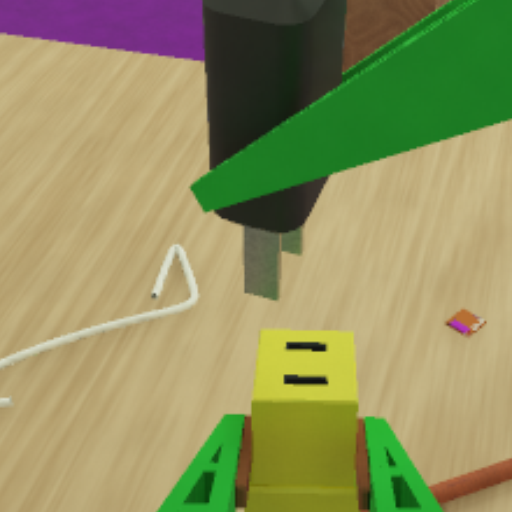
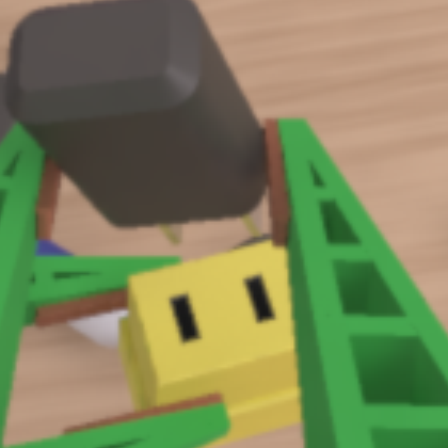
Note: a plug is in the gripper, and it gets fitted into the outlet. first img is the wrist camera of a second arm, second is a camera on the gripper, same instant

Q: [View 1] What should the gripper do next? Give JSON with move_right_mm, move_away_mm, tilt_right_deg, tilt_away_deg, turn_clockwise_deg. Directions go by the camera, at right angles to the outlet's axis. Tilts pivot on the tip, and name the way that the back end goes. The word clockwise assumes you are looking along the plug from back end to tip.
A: {"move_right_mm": 6.1, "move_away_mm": -0.2, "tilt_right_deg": -1, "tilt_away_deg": 18, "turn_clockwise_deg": -17}
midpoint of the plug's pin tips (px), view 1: (274, 272)
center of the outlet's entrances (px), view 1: (306, 362)
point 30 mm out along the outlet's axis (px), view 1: (309, 215)
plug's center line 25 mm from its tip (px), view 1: (275, 160)
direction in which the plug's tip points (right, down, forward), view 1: [-0.05, 0.69, 0.72]
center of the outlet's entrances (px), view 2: (222, 308)
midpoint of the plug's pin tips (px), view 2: (217, 221)
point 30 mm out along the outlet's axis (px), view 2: (233, 222)
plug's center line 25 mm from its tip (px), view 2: (173, 158)
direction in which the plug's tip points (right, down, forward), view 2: [0.24, 0.51, 0.83]
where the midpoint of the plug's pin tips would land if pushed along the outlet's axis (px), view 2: (212, 274)
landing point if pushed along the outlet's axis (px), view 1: (273, 361)
